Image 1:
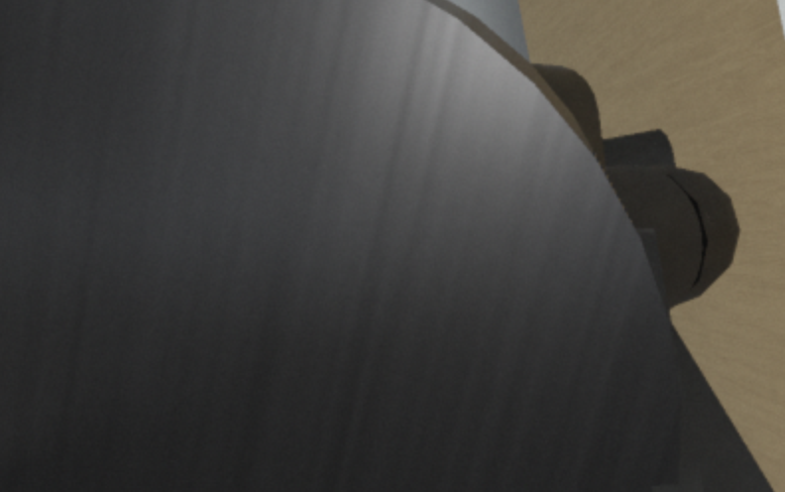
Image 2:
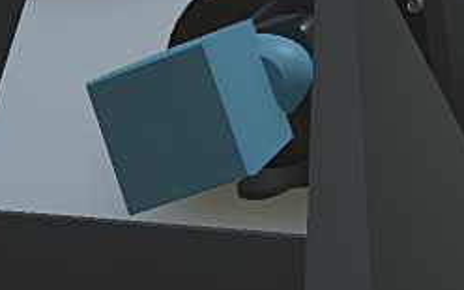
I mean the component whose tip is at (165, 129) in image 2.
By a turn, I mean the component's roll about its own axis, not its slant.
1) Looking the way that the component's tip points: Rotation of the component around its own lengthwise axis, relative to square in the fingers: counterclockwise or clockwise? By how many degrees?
Clockwise, 14.7°

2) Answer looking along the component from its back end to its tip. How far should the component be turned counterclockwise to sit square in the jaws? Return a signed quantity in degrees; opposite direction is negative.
14.7

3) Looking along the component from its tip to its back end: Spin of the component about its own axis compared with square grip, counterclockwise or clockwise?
Counterclockwise

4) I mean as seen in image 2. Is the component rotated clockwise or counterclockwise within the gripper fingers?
Counterclockwise
